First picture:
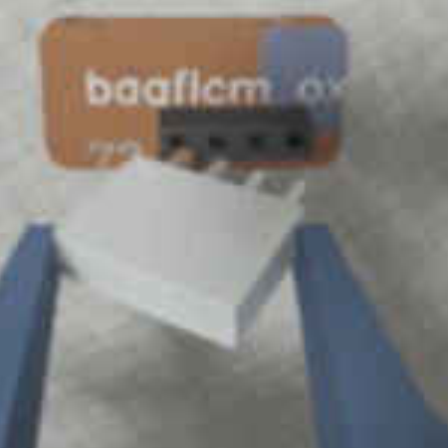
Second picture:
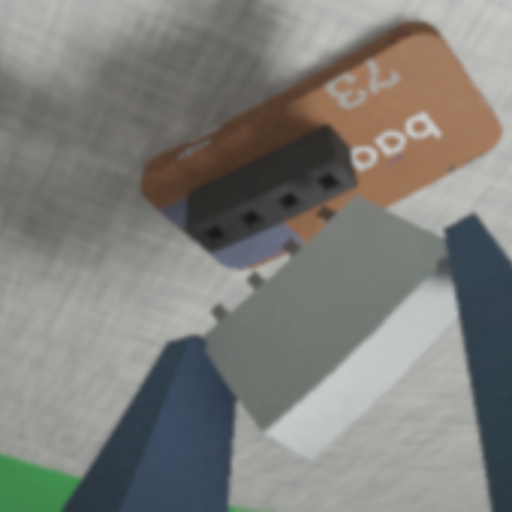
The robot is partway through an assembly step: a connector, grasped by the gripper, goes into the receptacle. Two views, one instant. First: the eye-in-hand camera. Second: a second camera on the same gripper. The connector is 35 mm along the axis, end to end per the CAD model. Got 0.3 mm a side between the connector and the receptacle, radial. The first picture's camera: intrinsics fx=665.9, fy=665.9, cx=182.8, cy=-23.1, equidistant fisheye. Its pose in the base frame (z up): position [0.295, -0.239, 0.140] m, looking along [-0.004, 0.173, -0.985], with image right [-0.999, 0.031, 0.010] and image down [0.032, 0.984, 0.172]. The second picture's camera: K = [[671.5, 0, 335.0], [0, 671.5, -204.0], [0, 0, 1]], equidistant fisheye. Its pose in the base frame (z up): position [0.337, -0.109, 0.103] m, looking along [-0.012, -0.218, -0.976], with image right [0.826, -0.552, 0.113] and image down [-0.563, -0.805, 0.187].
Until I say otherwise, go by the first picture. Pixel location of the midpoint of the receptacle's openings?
(237, 143)
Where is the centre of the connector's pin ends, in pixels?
(242, 171)
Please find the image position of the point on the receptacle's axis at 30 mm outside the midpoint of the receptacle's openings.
(252, 217)
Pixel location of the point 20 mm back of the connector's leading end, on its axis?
(187, 233)
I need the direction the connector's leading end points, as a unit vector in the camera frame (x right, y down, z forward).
[0.51, -0.30, 0.80]
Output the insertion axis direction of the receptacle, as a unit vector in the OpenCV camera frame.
[-0.01, -0.17, 0.98]
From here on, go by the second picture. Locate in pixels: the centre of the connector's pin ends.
(272, 263)
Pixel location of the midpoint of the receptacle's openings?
(269, 211)
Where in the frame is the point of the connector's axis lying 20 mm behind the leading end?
(327, 311)
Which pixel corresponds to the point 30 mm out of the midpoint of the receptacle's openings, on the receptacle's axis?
(277, 348)
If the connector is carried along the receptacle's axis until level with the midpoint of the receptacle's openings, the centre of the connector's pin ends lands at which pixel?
(269, 210)
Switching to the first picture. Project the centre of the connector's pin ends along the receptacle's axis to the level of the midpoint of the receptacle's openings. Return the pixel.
(236, 143)
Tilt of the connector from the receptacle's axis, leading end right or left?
Right
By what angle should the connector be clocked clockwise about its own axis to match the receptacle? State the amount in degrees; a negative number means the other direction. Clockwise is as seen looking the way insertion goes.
0.0
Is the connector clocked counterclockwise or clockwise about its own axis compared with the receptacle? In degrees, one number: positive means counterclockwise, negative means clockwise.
0.0
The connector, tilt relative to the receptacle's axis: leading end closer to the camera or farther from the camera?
Closer
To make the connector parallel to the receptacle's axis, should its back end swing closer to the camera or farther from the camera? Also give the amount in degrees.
3.1 degrees closer
